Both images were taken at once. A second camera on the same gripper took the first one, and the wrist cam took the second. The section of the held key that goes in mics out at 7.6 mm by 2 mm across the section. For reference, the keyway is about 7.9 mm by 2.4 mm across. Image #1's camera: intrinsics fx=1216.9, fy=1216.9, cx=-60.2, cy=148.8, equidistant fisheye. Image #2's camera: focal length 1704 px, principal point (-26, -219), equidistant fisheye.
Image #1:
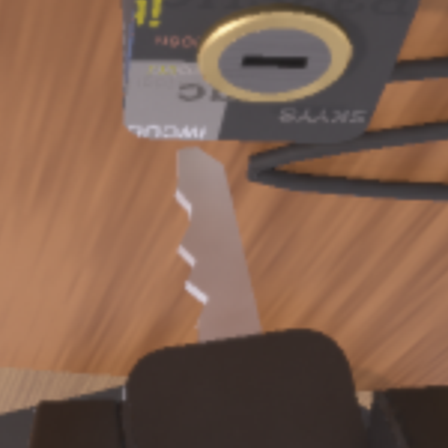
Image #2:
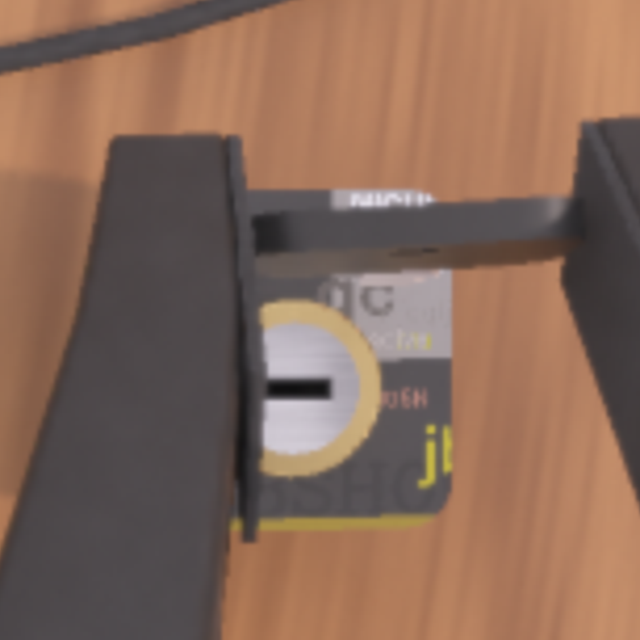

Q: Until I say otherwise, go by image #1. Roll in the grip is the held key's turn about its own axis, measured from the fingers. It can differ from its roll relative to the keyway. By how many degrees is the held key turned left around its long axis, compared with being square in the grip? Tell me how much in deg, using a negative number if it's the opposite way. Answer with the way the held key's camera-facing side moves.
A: 0
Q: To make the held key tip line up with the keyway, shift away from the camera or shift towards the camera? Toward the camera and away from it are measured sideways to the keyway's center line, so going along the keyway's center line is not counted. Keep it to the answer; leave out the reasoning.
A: towards
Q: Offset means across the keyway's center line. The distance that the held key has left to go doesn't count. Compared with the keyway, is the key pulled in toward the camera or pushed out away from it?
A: Pushed out
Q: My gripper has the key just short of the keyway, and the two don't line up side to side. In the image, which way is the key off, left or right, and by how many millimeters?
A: Left, 11.4 mm
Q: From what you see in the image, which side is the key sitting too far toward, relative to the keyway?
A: The left
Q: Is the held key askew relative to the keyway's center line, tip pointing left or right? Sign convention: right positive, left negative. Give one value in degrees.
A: -9
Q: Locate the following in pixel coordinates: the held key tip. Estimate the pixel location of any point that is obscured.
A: (187, 152)
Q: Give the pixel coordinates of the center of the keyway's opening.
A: (274, 61)
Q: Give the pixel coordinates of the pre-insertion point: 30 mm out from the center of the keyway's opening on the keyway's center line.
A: (293, 295)
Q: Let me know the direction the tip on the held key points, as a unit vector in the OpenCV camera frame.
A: [-0.09, -0.85, 0.52]
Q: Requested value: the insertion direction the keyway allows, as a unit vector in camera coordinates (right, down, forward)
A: [0.07, -0.86, 0.51]
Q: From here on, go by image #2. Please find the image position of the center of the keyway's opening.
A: (294, 388)
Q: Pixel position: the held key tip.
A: (396, 275)
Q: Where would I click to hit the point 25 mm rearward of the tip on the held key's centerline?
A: (405, 255)
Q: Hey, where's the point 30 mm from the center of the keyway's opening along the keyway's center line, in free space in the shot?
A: (340, 381)
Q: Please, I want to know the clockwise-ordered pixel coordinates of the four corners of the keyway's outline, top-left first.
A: (256, 377), (332, 376), (332, 399), (256, 400)
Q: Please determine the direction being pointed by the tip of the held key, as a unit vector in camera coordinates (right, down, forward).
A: [0.21, 0.35, 0.91]
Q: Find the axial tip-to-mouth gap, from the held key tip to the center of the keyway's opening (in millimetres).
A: 6.1 mm
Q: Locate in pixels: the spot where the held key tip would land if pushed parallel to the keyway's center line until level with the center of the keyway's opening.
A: (385, 280)
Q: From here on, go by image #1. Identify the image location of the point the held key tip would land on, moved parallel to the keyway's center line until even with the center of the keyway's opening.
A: (185, 110)
